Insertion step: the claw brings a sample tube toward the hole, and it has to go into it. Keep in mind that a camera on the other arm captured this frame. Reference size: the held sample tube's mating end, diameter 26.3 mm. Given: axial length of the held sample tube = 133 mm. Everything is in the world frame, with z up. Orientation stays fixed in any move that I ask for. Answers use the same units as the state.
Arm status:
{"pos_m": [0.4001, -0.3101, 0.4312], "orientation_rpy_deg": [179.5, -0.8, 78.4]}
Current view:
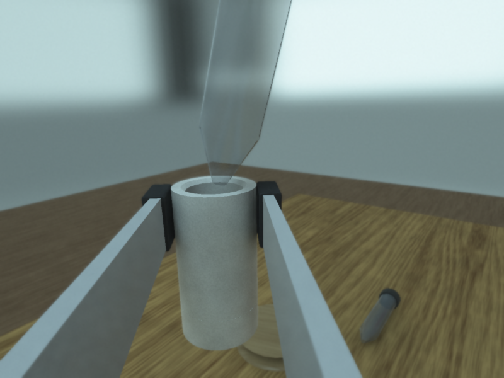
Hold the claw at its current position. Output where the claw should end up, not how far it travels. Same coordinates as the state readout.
[0.4001, -0.3101, 0.4312]
